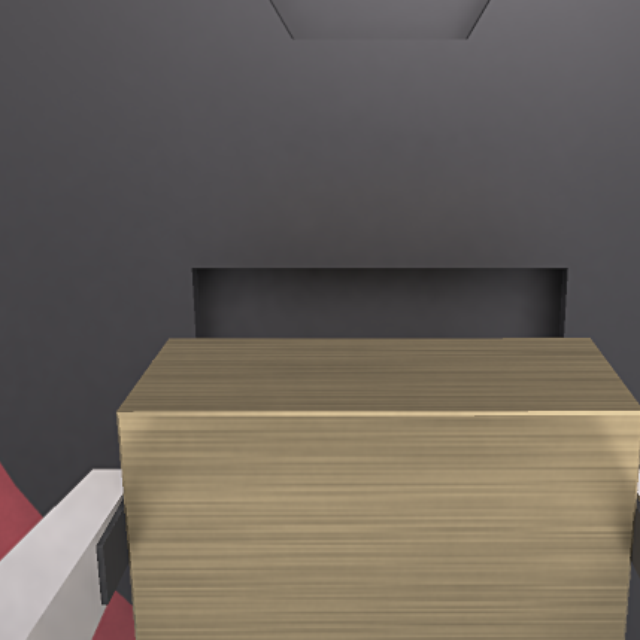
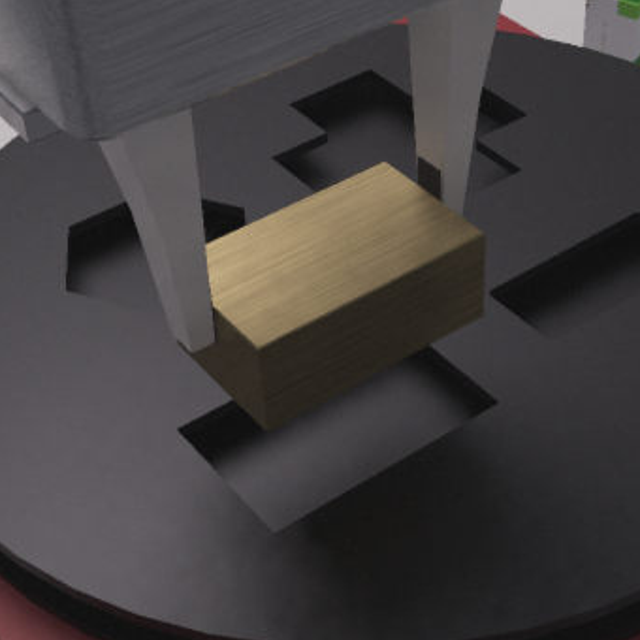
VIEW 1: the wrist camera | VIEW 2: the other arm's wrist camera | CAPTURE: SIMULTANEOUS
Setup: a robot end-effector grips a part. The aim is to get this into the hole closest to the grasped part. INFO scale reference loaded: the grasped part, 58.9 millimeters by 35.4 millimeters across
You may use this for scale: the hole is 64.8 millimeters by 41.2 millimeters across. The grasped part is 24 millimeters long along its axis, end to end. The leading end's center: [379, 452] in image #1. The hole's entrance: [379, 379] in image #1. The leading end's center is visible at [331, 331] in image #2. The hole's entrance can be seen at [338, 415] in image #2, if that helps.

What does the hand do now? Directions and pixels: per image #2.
It's lined up and straight, so slide it straight in.
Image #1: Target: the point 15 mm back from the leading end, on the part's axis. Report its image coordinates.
[380, 510]
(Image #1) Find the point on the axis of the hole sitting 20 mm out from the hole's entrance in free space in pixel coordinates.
[379, 432]
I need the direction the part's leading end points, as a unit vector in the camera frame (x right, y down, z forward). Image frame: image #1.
[0.00, -0.23, 0.97]
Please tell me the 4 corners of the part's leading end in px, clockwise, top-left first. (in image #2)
[178, 345], [387, 242], [483, 316], [267, 433]
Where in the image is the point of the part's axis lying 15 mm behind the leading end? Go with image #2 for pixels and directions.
[328, 279]
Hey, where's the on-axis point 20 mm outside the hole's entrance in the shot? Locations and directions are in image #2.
[333, 353]
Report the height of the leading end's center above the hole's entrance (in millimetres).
26.5
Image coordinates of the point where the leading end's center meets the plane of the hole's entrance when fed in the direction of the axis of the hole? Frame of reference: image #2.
[337, 415]
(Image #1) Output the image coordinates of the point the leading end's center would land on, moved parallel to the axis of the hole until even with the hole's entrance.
[379, 378]
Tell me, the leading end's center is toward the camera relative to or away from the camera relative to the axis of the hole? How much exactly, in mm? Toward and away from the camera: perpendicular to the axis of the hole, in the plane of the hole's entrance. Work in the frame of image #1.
0.2 mm toward
